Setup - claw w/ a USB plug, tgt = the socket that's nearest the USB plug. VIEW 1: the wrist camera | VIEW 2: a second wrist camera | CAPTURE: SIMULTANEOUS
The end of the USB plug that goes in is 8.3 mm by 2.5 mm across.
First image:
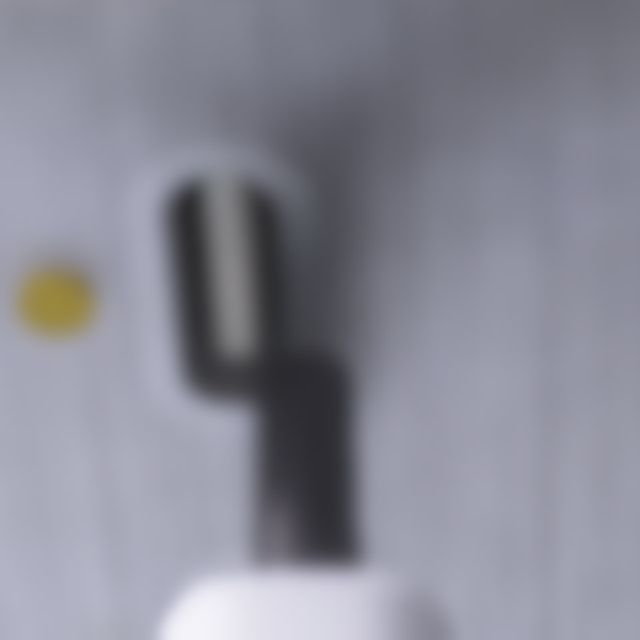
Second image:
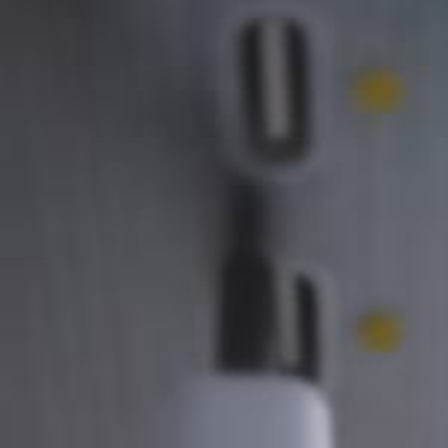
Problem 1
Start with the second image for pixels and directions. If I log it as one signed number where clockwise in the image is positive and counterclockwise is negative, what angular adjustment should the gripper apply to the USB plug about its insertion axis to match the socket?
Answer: -3°
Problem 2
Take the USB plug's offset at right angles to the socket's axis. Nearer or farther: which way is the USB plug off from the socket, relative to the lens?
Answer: Nearer
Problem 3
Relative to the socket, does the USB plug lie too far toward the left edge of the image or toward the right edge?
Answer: It lies too far toward the left edge.
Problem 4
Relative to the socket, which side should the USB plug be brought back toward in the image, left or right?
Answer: Right
